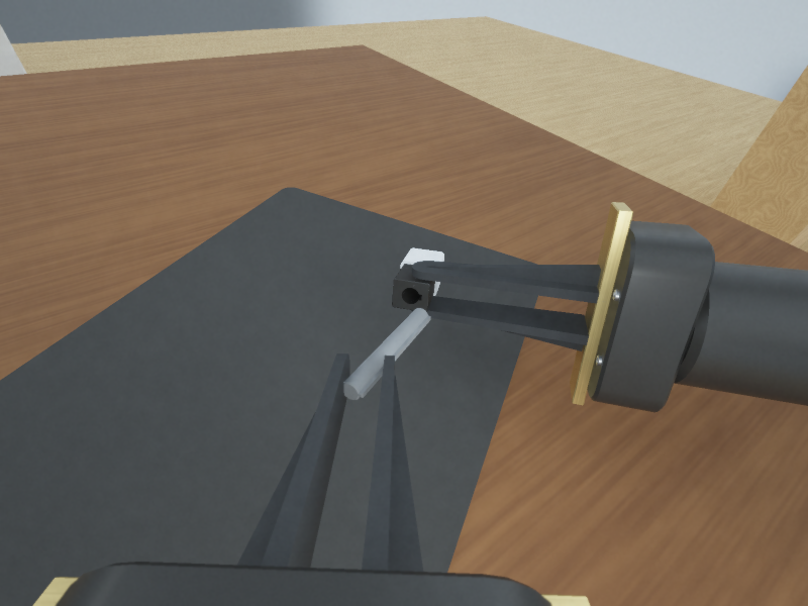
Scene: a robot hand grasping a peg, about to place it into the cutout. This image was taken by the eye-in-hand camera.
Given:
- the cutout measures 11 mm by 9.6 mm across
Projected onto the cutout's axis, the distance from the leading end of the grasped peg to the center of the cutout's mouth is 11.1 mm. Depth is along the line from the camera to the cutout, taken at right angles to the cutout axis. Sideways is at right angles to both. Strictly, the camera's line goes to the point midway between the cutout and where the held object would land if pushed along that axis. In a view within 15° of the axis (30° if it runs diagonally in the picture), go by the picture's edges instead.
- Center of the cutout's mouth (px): (410, 296)
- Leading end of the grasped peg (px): (421, 314)
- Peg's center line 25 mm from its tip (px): (398, 339)
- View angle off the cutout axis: 27.0°
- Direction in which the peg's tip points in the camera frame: [0.45, -0.42, 0.79]
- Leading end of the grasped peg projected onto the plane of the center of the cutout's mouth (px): (424, 305)
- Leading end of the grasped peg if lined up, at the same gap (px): (406, 304)
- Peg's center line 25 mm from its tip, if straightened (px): (411, 339)
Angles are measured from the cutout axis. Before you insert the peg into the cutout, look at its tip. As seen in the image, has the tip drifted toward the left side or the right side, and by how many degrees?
The right side, 12.5 degrees
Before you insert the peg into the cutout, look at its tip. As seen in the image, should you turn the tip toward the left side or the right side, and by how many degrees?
The left side, 12.5 degrees
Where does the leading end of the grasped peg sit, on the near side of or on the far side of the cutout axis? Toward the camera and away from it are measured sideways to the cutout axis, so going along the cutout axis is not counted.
Far side
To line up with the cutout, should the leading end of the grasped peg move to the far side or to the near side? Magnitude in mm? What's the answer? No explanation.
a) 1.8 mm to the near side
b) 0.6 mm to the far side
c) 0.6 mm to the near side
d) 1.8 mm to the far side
a
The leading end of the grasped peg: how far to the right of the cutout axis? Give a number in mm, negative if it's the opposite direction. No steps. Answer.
9.1
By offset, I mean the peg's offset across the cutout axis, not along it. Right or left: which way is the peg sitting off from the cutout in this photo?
right
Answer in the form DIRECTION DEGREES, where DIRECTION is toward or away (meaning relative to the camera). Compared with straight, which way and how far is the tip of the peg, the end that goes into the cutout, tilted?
toward 7.2
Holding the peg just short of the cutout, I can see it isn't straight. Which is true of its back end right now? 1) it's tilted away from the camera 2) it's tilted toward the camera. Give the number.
1
